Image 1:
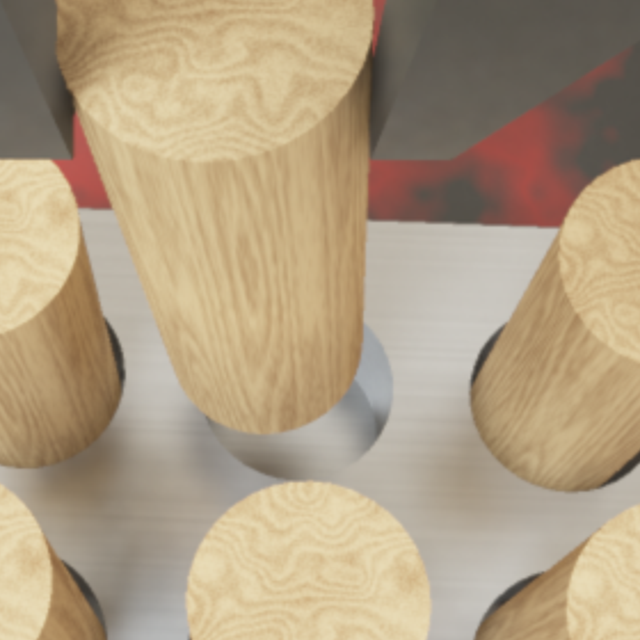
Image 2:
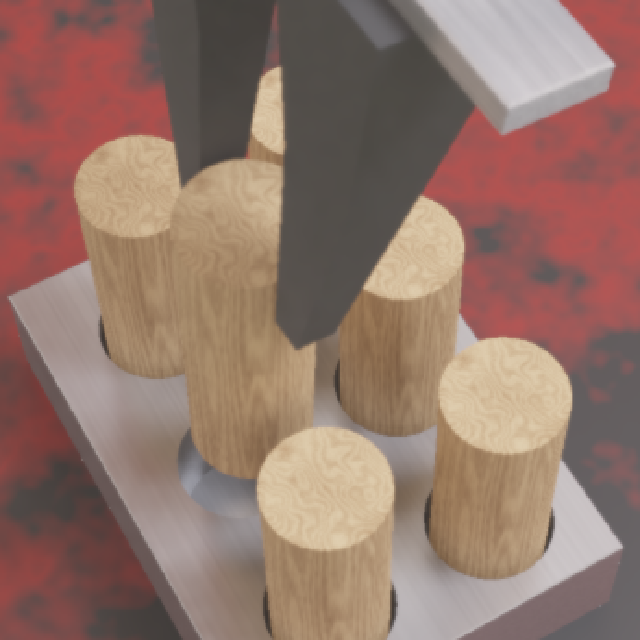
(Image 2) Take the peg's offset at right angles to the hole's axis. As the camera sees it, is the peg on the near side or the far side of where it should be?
the near side
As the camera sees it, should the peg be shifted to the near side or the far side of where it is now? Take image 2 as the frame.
the far side
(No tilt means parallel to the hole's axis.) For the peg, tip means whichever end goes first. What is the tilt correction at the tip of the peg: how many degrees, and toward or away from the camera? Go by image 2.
4° toward the camera
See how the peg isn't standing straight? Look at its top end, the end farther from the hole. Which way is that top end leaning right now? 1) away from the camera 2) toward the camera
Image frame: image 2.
2
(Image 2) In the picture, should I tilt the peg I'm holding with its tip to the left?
No
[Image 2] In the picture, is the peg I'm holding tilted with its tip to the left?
Yes
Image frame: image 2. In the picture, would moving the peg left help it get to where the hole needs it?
Yes
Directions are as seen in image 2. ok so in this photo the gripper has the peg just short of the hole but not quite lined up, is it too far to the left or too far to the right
too far to the right
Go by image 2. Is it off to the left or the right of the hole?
right
